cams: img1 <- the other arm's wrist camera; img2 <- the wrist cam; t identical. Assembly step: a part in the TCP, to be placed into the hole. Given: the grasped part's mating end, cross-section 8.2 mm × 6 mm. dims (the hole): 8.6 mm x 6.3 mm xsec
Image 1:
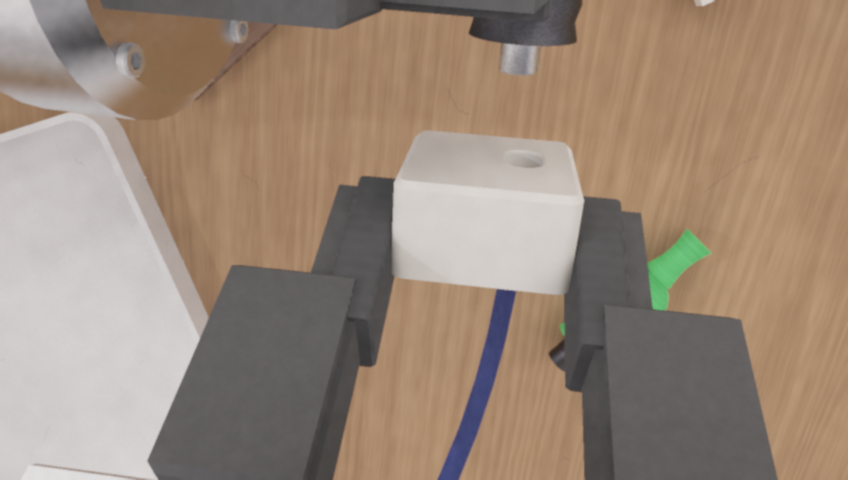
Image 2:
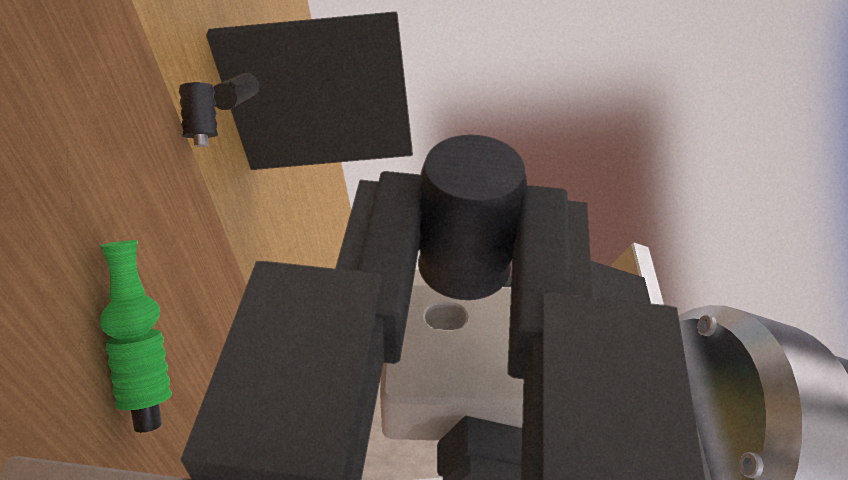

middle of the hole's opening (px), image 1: [524, 158]
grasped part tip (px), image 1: [518, 70]
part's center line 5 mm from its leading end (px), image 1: [522, 36]
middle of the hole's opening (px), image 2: [445, 315]
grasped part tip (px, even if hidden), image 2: [462, 281]
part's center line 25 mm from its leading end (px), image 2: [472, 183]
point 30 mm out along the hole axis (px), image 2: [454, 214]
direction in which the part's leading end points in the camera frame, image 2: [-0.02, 0.67, 0.74]
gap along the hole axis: 15 mm
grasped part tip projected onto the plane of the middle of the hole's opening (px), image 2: [457, 326]
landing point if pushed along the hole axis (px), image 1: [508, 161]
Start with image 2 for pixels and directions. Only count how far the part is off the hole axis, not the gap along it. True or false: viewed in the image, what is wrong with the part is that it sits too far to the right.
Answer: True
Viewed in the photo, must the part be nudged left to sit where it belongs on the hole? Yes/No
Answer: Yes
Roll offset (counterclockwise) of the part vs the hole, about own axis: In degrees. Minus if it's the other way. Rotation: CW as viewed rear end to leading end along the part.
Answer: -6
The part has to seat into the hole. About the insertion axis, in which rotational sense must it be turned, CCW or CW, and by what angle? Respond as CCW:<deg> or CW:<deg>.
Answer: CCW:6
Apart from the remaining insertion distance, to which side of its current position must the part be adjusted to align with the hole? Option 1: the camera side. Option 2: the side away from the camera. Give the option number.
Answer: 2
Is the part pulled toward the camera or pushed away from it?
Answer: pulled
